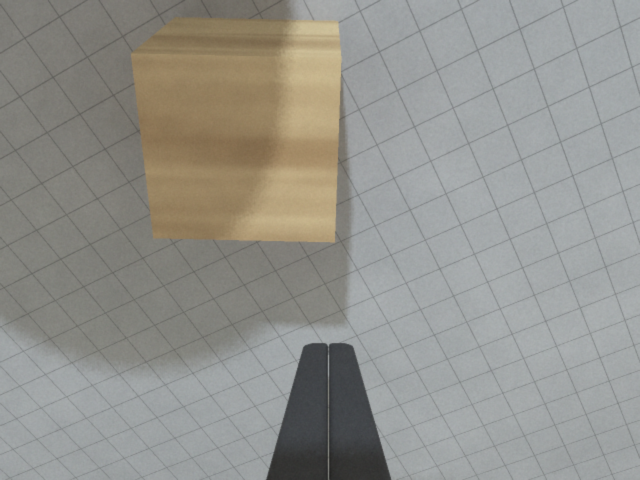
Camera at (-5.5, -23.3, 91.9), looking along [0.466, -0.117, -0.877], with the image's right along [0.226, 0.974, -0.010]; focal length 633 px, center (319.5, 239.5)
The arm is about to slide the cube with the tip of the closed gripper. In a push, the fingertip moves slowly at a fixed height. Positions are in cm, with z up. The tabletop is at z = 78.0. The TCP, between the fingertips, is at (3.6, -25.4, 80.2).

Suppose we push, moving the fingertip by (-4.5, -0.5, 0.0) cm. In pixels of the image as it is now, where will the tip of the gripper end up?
(256, 179)

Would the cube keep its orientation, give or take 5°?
Yes.

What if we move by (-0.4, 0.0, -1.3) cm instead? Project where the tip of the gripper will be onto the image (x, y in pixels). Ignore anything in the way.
(324, 303)

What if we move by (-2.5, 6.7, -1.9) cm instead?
(589, 162)

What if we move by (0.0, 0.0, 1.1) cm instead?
(328, 382)

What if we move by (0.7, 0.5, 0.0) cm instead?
(355, 369)

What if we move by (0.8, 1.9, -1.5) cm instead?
(406, 323)

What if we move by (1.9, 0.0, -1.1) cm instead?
(343, 378)
